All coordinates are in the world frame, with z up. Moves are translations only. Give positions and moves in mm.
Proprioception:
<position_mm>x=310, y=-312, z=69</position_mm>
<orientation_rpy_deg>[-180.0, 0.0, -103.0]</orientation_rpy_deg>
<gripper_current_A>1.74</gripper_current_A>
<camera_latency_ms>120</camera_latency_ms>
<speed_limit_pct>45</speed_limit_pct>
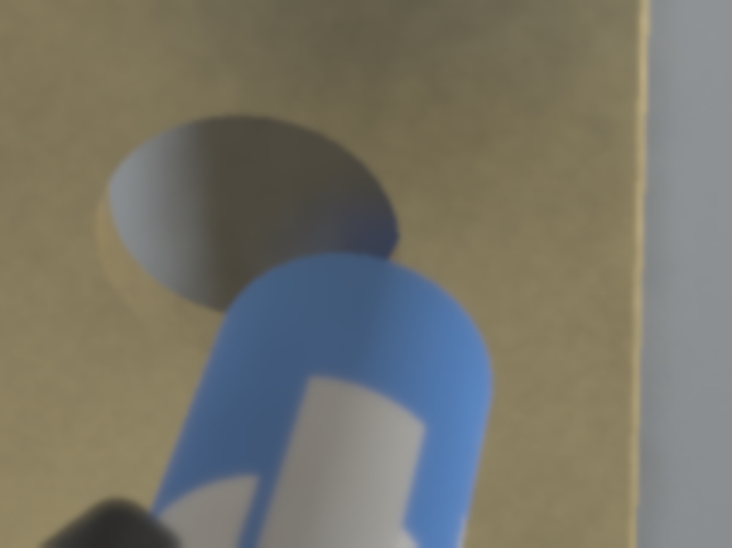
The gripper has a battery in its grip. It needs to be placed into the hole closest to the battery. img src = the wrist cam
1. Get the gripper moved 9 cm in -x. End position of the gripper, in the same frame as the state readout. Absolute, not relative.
x=220, y=-312, z=69
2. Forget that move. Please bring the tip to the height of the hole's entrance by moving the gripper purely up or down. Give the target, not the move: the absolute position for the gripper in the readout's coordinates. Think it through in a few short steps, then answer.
Now at x=310, y=-312, z=69
Move by x=0, y=0, z=-12
x: 310 + 0 = 310
y: -312 + 0 = -312
z: 69 - 12 = 57
Answer: x=310, y=-312, z=57
